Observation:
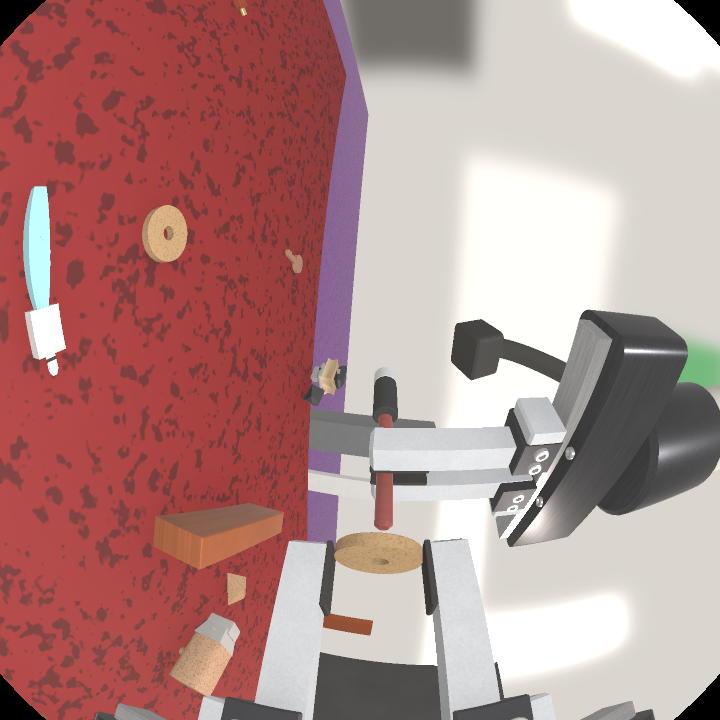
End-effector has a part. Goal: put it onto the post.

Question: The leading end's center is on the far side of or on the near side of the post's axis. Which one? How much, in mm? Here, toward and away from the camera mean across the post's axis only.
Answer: Near side, 0.4 mm
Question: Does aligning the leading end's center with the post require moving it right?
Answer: Yes
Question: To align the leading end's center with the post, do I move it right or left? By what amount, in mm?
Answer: Right, 1.2 mm
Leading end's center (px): (379, 549)
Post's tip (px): (383, 528)
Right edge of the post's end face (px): (388, 528)
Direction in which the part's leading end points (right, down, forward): [0.12, -0.53, 0.84]
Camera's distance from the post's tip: 10.9 cm
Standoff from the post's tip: 8.4 mm
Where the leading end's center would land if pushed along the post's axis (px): (379, 527)
